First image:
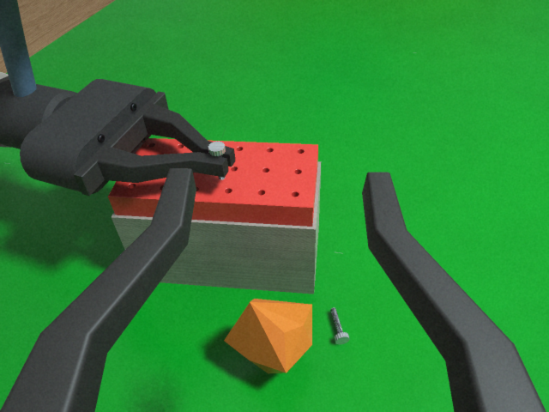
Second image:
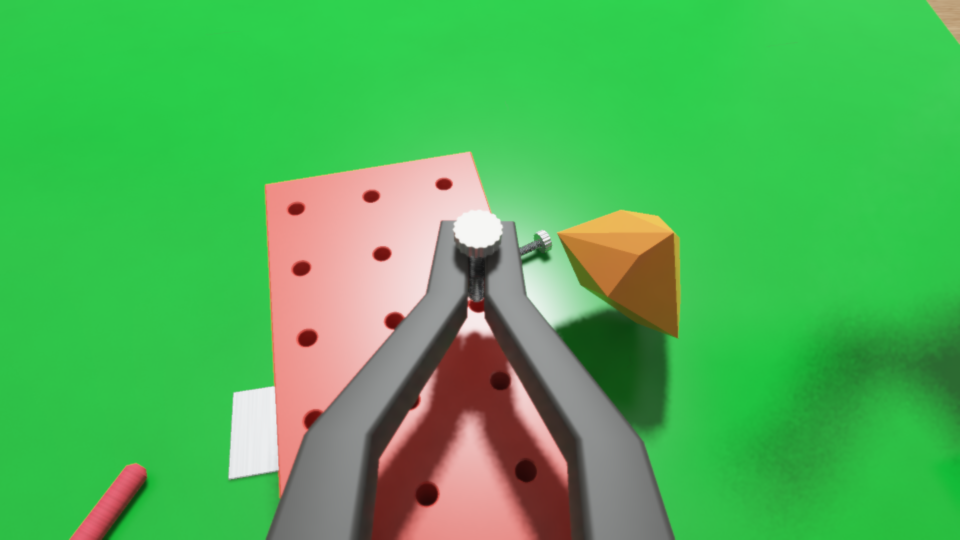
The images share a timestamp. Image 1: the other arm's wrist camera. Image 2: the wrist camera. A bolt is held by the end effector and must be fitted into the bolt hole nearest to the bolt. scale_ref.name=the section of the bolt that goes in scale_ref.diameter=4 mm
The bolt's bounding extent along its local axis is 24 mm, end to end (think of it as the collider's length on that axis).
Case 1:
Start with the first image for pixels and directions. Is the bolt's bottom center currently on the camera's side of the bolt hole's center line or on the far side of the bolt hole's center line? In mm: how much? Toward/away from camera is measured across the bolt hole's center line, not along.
Far side, 2.2 mm

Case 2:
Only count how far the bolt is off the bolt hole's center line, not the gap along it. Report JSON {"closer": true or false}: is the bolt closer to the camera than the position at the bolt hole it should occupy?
{"closer": false}

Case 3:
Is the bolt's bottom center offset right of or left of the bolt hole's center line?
Left

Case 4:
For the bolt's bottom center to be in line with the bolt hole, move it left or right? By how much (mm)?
Right, 2.5 mm

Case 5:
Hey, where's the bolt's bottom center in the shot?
(221, 177)

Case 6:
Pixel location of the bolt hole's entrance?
(228, 190)

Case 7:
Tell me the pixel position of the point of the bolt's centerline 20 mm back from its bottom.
(217, 152)

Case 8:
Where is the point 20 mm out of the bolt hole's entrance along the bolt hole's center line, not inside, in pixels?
(224, 165)

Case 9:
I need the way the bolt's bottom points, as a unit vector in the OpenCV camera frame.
[0.05, 0.70, 0.71]

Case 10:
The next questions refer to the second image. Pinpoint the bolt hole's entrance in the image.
(478, 304)

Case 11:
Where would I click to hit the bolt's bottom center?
(476, 295)

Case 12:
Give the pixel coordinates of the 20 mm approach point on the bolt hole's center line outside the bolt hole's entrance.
(479, 254)

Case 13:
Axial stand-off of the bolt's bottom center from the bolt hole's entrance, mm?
9.0 mm

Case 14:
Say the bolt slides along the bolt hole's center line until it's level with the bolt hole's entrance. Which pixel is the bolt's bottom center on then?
(475, 315)

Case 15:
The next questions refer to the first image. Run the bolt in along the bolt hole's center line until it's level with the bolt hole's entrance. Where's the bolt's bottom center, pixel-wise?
(223, 188)
